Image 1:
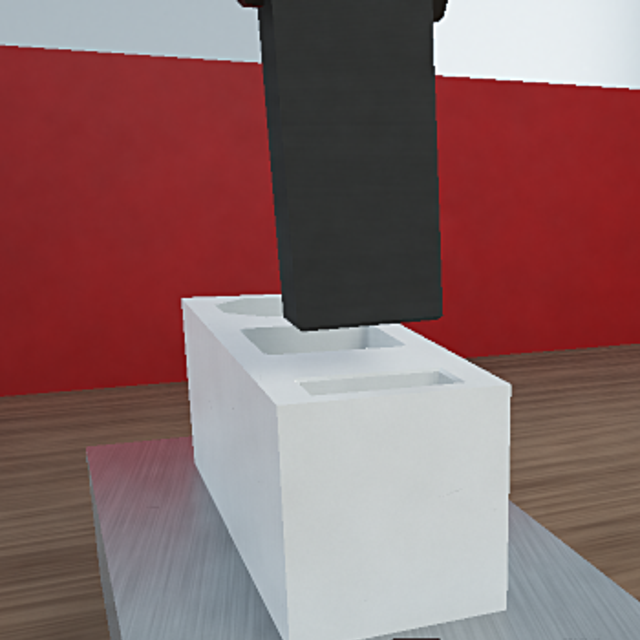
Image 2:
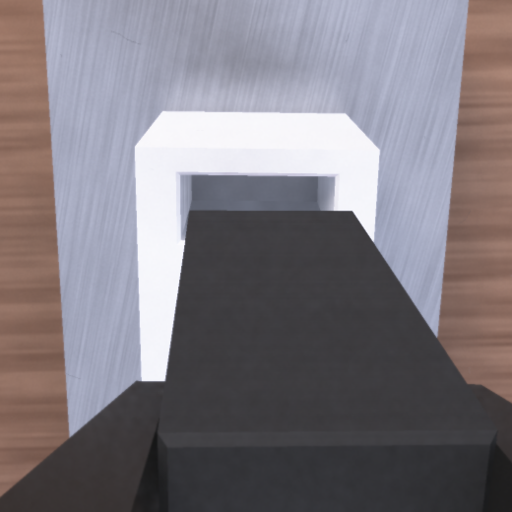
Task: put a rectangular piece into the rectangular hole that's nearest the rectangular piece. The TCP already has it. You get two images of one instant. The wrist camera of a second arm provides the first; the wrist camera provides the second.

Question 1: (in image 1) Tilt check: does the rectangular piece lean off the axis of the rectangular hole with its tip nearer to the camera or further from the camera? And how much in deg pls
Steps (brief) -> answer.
If it were straight, the rectangular piece would be seen about 80° from end-on
It's seen about 79° from end-on
Its tail end leans 80 - 79 = 1° nearer to the camera, so its tip points further from the camera
=> 1° further
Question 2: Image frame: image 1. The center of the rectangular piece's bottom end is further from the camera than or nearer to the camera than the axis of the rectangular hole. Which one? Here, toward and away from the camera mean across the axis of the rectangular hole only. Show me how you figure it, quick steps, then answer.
Image 1: tip at [363, 321], rectangular hole at [380, 380]
Image 2: tip at [270, 242], rectangular hole at [257, 209]
Let g be the gap along the axis, d the offset away from image 1's camera, and s the offset to the right in image 1
s ≈ -4.1 mm
In image 1 it looks 16.5 mm out along the axis: 0.97 g + 0.24 d = 16.5
In image 2 it looks 8.3 mm out along the axis: 0.26 g + 0.9 d - 0.35 s = 8.3
Solving: g = 16.3 mm, d = 2.9 mm
=> Further
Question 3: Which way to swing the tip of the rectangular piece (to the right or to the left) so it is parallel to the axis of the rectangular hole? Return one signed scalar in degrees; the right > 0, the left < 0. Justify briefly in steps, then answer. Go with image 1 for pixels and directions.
Tip at [363, 321]
50 mm back along its center line: [352, 131]
If it were straight, that would be at [359, 131]
The difference has a component of 6.2 px to the left
At about 3.91 px/mm, that's 6.2 / 3.91 = 1.6 mm
Its tail end leans asin(1.6 / 50) = 2° that way, so its tip points to the right
=> -2
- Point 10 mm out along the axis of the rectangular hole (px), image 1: [379, 345]
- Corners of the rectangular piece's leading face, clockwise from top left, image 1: [289, 322], [419, 311], [437, 319], [301, 332]
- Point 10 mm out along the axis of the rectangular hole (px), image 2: [257, 219]
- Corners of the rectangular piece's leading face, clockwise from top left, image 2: [194, 213], [346, 214], [343, 269], [194, 269]
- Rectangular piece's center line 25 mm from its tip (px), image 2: [277, 276]
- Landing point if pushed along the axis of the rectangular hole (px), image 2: [268, 224]
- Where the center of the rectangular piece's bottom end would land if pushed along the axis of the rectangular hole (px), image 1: [365, 378]
